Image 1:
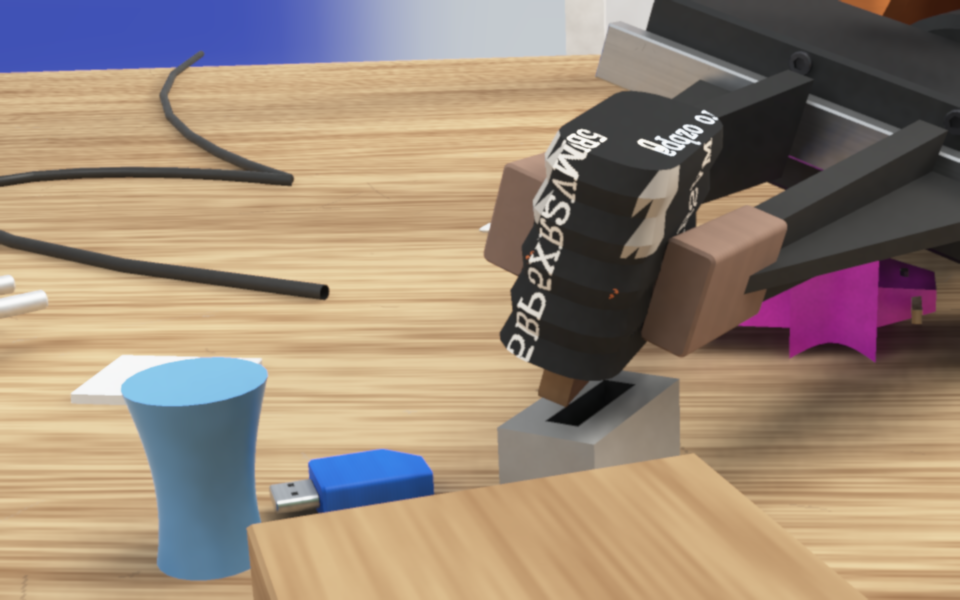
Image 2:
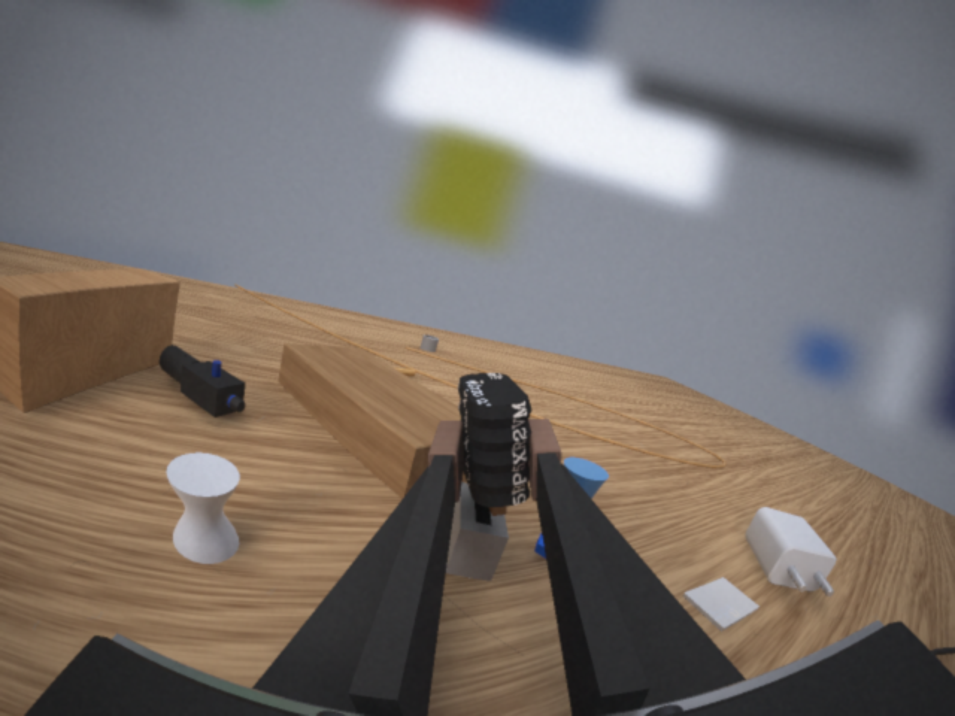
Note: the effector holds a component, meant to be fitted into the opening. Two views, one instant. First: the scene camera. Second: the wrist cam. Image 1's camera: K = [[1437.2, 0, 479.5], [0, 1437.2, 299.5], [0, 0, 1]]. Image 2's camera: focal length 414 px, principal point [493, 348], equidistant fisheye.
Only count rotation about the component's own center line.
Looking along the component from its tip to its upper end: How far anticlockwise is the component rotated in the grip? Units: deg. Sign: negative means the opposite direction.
-12

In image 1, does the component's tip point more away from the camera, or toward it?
Away

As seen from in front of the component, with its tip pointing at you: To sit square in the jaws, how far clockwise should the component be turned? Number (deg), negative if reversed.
-12

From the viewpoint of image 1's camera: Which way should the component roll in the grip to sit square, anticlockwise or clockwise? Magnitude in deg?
Clockwise, 12°

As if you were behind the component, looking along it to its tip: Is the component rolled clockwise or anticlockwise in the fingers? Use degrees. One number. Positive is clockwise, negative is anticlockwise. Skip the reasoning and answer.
-12
